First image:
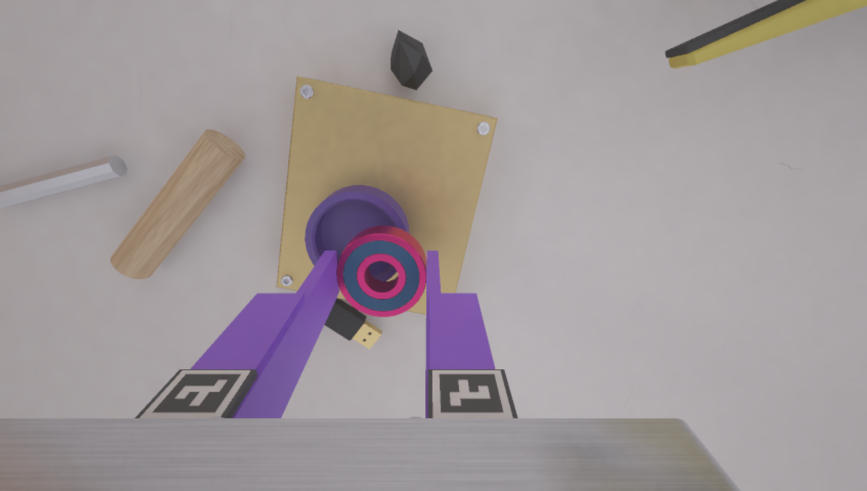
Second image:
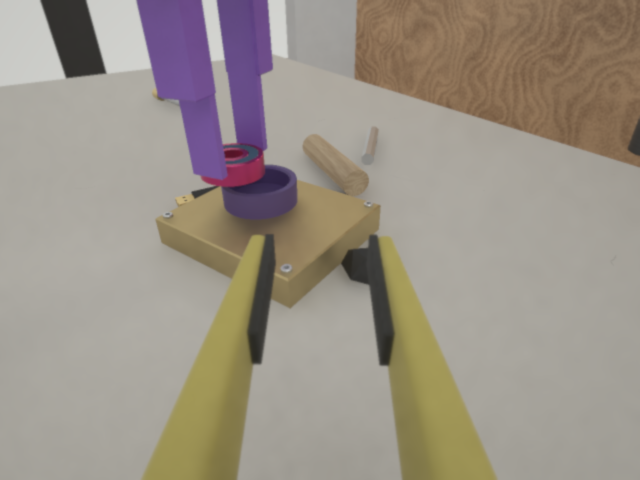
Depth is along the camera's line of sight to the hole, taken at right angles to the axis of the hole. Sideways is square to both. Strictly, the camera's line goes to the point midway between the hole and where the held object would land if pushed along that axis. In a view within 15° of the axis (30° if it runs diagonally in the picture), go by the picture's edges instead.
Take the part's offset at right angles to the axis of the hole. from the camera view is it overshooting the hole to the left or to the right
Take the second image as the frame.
to the left
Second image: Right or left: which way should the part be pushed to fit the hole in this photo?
It should be pushed to the right.
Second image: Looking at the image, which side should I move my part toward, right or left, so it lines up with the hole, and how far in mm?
Right, 15 mm
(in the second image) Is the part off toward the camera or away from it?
toward
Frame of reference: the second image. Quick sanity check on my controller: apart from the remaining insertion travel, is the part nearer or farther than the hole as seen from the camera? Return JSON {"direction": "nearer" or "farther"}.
{"direction": "nearer"}
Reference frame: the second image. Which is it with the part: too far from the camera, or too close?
Too close to the camera, 6 mm.
